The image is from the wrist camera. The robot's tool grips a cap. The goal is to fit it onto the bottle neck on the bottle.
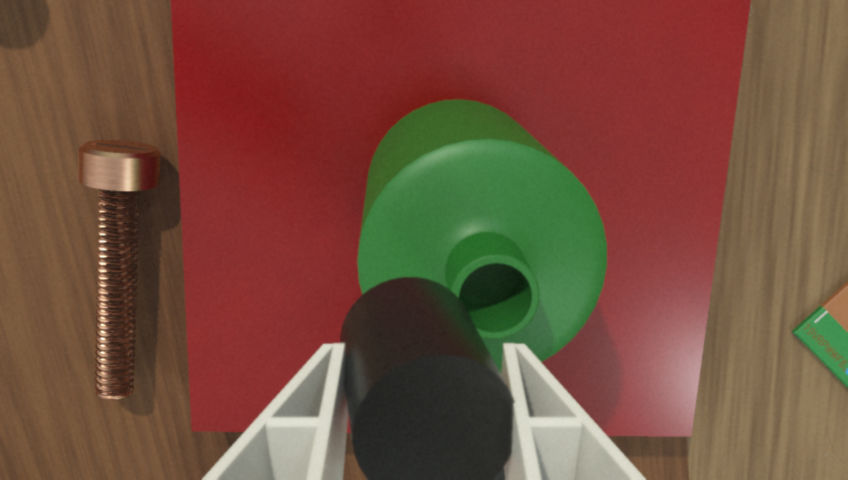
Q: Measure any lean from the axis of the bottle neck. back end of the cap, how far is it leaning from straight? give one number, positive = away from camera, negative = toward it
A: +2°

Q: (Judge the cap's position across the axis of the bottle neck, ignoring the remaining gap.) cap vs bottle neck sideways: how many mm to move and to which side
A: 15.9 mm, right

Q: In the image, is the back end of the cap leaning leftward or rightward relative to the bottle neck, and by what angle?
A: Rightward, 6°

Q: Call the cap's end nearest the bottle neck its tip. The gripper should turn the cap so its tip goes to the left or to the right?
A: So the tip goes to the right.

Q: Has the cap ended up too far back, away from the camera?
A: No

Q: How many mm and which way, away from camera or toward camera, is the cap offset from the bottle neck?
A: 3.9 mm toward the camera.

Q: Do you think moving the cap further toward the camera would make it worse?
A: Yes
